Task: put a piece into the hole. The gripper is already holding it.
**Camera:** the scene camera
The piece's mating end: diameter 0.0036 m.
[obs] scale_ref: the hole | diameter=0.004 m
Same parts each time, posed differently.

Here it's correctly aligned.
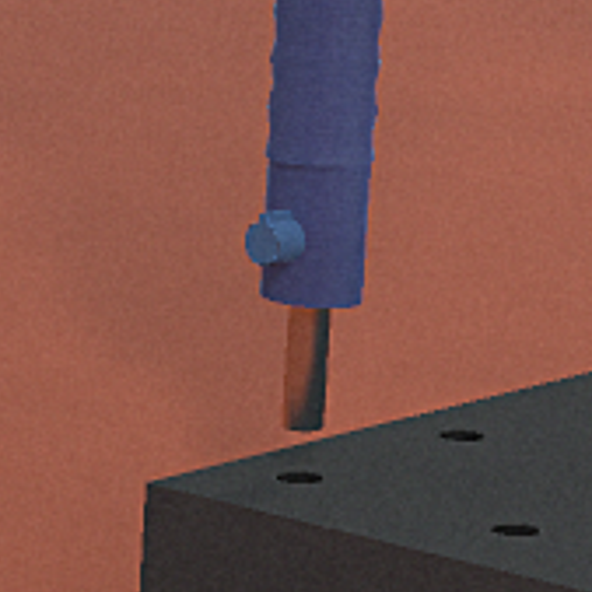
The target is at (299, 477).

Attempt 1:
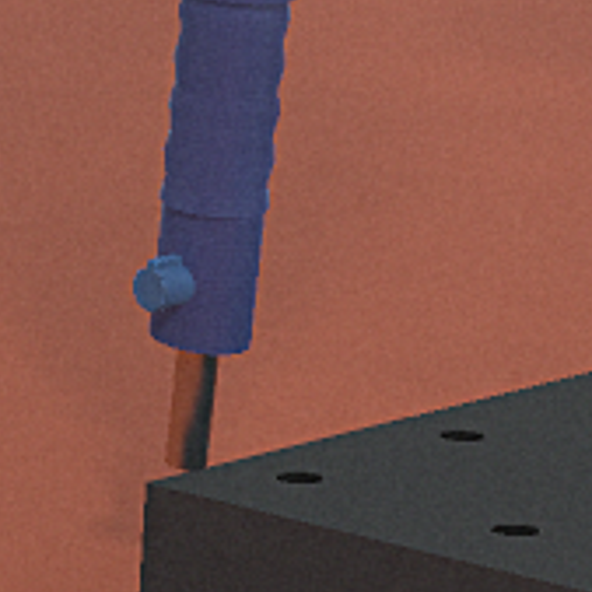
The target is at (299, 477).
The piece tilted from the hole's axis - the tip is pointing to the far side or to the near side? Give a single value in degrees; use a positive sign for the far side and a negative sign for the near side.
+5
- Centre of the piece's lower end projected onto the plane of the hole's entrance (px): (186, 467)

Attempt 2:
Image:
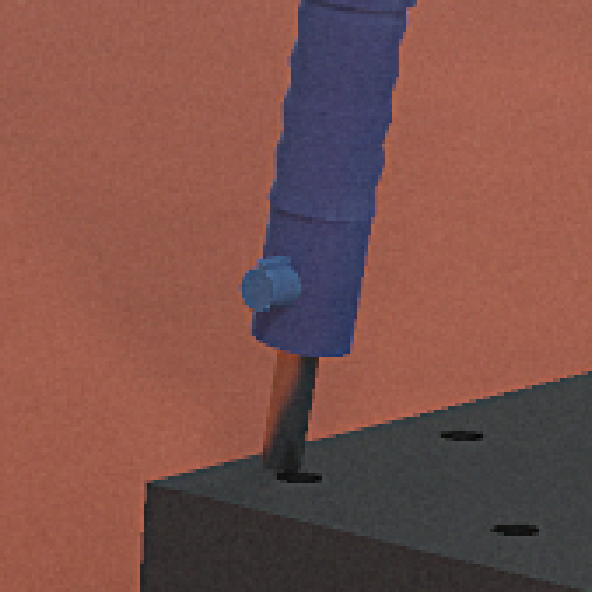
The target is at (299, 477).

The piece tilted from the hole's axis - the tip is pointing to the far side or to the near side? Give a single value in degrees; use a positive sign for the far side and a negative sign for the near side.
+5
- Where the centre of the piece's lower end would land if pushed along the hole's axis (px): (280, 469)

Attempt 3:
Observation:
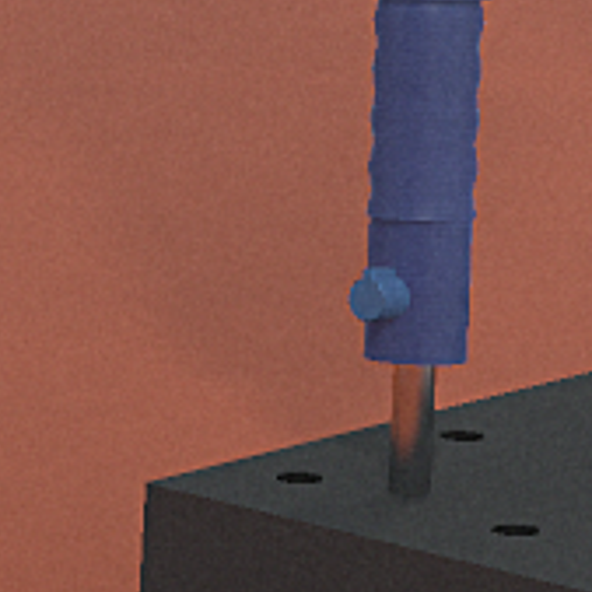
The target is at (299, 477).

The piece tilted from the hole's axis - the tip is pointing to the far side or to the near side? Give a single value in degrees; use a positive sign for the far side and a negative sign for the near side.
-6
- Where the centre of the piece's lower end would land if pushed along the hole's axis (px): (409, 495)

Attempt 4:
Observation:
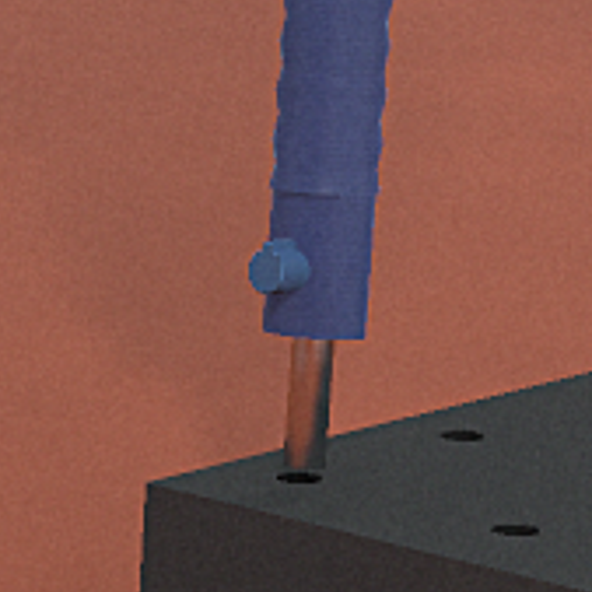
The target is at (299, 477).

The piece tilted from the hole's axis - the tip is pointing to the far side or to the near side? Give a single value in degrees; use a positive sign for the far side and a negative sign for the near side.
-6
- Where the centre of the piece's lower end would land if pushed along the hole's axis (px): (302, 489)

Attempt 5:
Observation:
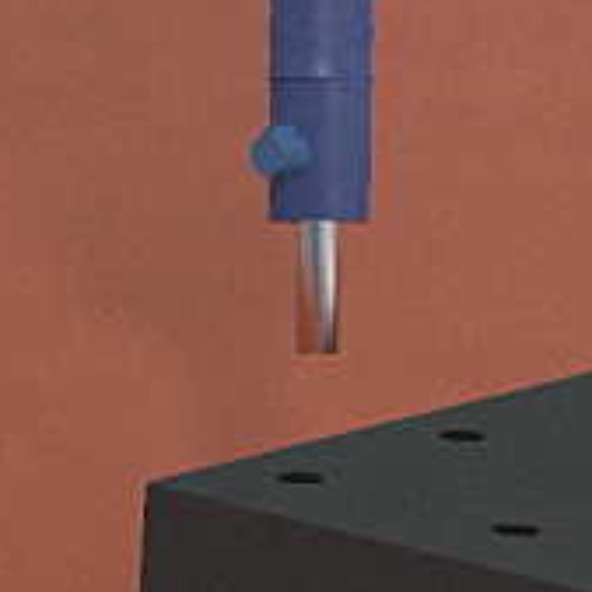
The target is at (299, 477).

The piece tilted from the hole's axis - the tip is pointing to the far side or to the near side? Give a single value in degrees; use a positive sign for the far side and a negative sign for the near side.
-13
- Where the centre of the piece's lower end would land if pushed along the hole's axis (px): (309, 471)

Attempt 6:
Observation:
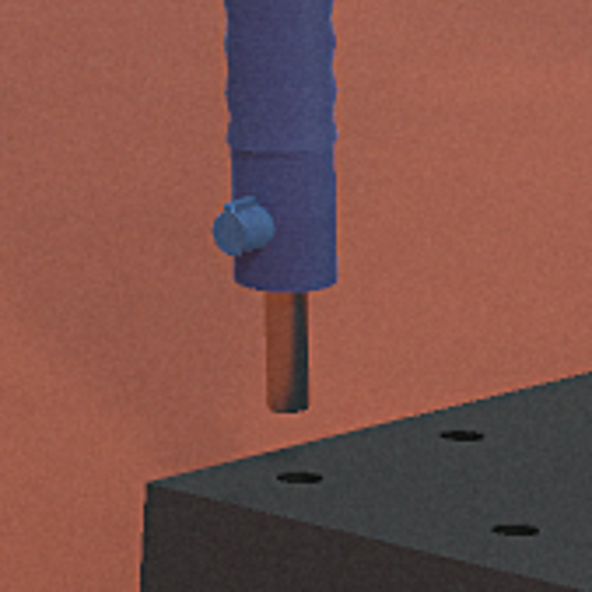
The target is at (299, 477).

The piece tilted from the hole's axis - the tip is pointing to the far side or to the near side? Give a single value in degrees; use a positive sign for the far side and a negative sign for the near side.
+4
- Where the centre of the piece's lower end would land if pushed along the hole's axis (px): (283, 483)

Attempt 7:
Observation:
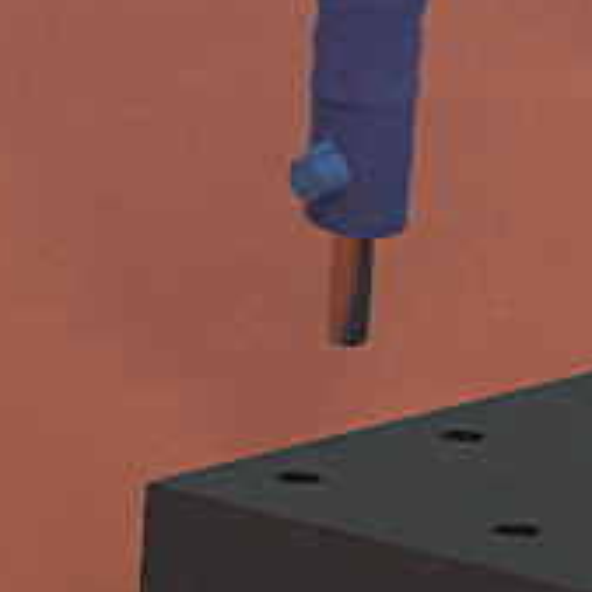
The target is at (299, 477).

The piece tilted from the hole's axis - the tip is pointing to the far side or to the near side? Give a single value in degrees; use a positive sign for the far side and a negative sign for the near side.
+14
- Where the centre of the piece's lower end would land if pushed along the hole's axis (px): (337, 491)
